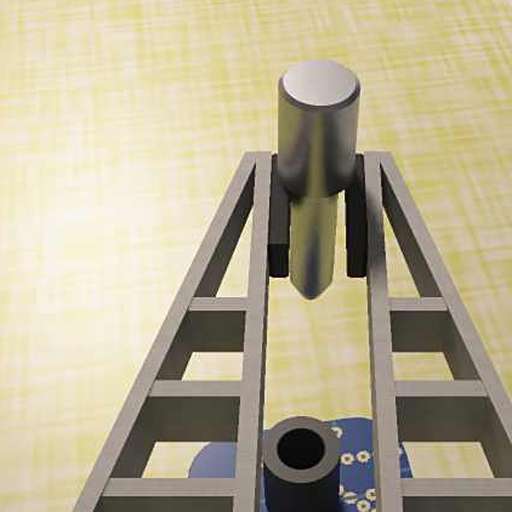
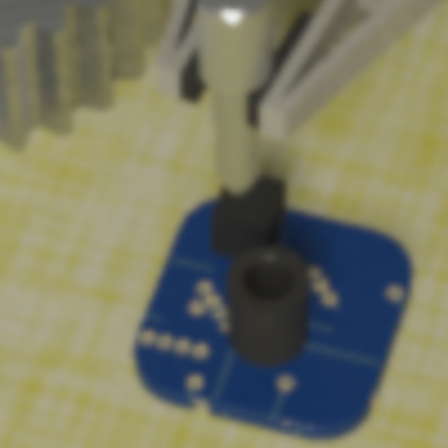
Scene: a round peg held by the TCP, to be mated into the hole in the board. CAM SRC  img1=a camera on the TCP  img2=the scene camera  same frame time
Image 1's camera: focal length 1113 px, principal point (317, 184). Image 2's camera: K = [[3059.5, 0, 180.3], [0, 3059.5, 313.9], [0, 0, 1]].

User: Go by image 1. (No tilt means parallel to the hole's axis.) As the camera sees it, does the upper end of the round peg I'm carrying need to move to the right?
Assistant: No
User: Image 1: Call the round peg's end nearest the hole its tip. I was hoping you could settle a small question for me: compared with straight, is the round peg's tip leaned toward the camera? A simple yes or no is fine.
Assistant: No
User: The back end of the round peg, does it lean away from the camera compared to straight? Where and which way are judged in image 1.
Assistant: No
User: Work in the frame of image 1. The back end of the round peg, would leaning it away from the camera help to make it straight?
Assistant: Yes
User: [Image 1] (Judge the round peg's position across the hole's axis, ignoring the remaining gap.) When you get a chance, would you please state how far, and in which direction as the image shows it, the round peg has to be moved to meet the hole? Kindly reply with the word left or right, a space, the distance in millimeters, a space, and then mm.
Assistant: left 1.4 mm
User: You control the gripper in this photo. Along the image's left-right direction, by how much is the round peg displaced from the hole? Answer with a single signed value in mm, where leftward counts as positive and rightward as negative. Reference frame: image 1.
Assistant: -1.4 mm
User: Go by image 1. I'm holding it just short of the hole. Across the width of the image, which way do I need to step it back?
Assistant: To the left.
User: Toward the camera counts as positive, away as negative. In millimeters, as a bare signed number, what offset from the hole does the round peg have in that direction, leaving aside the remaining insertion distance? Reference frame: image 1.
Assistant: -5.4
